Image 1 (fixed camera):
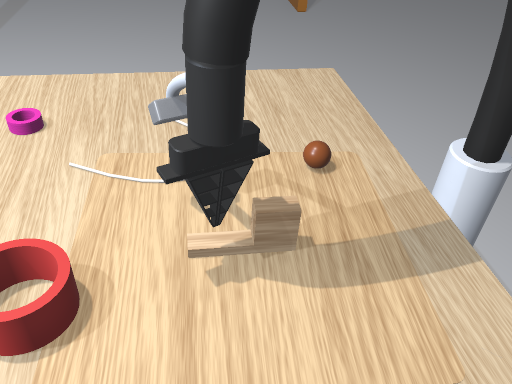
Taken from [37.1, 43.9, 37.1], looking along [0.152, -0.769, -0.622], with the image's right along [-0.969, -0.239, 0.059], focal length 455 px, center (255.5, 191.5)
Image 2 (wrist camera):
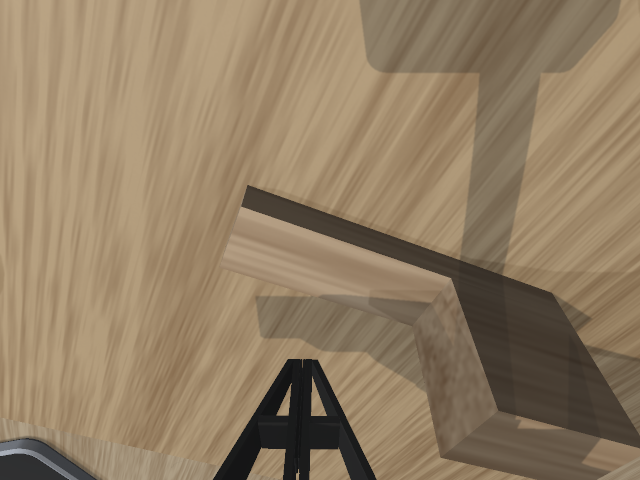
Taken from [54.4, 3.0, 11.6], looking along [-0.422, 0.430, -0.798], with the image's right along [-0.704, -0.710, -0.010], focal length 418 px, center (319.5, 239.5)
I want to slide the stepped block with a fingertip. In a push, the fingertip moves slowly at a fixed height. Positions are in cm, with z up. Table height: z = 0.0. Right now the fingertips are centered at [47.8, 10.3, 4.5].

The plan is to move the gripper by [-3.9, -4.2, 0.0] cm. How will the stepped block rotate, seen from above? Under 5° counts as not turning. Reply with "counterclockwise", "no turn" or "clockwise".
clockwise
